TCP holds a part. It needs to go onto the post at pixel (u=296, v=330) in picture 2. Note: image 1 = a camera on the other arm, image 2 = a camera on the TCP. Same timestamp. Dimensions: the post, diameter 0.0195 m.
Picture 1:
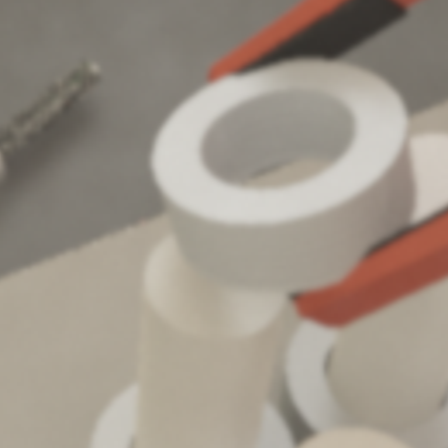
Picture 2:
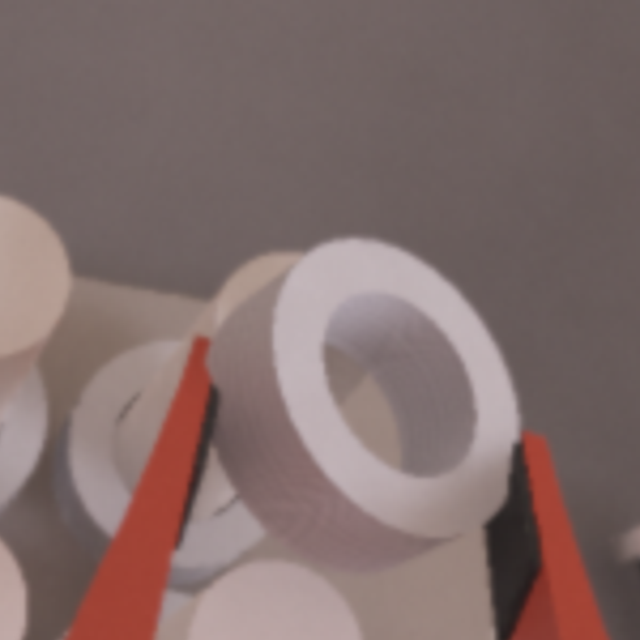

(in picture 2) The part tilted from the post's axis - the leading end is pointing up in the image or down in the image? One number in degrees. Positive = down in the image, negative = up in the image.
+7

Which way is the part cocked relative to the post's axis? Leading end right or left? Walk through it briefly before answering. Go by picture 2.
Leading end at x=327, y=426
10 mm back along its center line: x=384, y=392
If it were straight, that would be at x=359, y=398
The difference has a component of 27.9 px right
At about 8.94 px/mm, that's 27.9 / 8.94 = 3.1 mm
Its top leans asin(3.1 / 10) = 18° that way, so its leading end points left
=> Left

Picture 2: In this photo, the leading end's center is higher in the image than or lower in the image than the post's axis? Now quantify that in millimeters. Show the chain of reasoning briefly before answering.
Leading end at x=327, y=426, post at x=296, y=330
Gap along the axis ≈ 5.6 mm
Pushed straight on, it lands at x=310, y=440
Its miss has a component of 108.7 px down in the image
Scale that way ≈ 8.33 px/mm
Offset = 108.7 / 8.33 = 13.0 mm
=> Lower, 13.0 mm
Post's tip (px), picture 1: x=216, y=280
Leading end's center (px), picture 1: x=293, y=209
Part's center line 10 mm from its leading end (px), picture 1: x=280, y=154
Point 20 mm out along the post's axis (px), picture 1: x=227, y=190
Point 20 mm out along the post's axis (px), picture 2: x=356, y=265
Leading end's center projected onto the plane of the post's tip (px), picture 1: x=288, y=234
